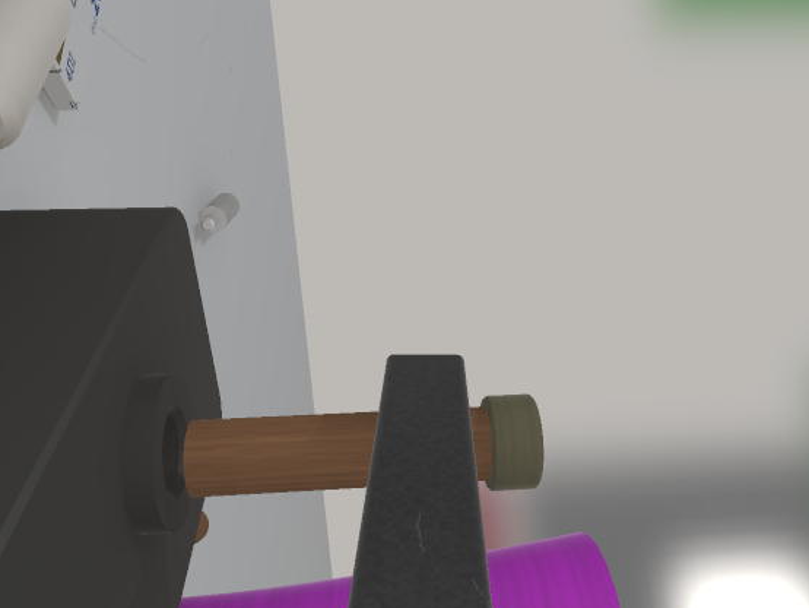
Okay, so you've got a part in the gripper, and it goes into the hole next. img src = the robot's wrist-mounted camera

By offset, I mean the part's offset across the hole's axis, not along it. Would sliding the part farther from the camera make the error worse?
No

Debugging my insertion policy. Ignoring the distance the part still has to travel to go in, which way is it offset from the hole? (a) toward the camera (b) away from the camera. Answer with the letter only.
a

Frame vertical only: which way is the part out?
Toward the bottom
